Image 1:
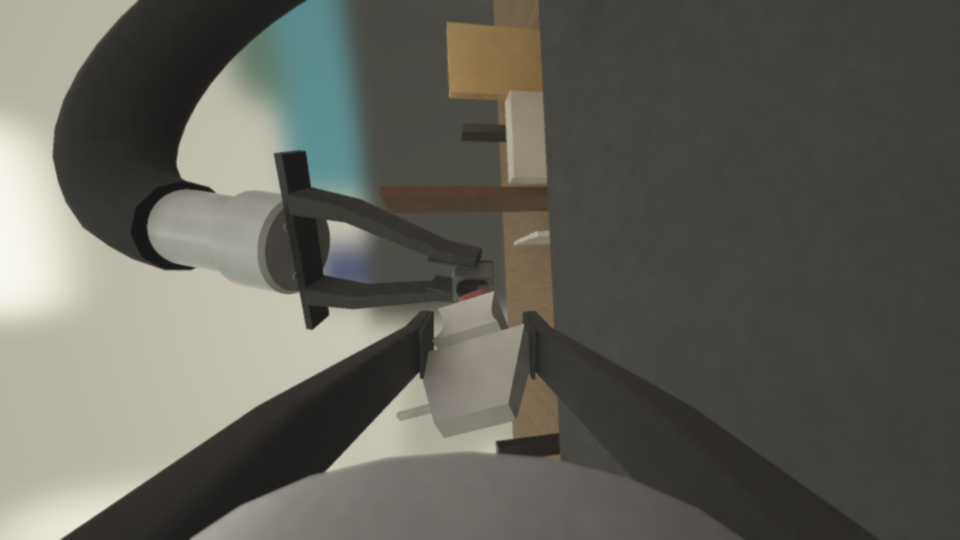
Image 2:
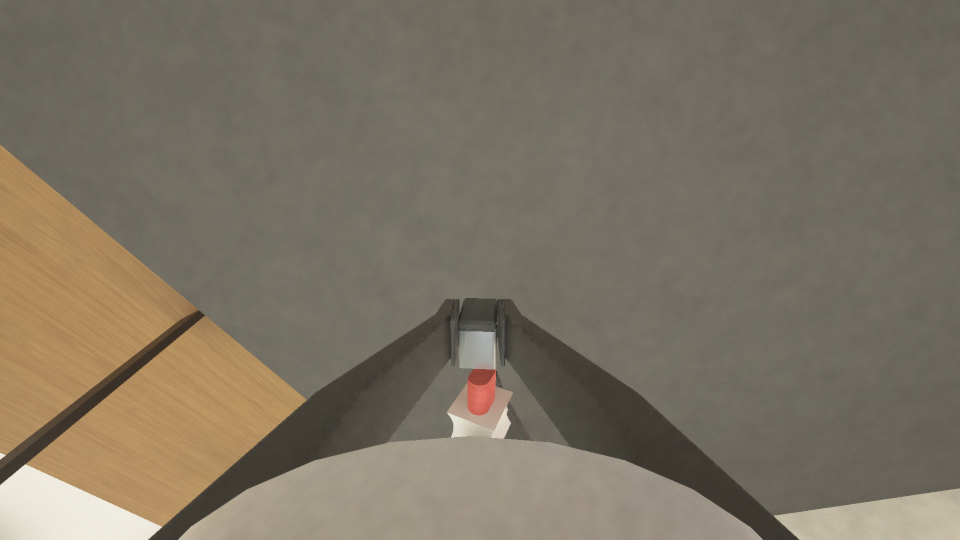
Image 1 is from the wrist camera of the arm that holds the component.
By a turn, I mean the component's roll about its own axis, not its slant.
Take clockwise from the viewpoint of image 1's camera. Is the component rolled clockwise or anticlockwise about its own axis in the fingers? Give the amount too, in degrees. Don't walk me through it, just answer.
20 degrees anticlockwise
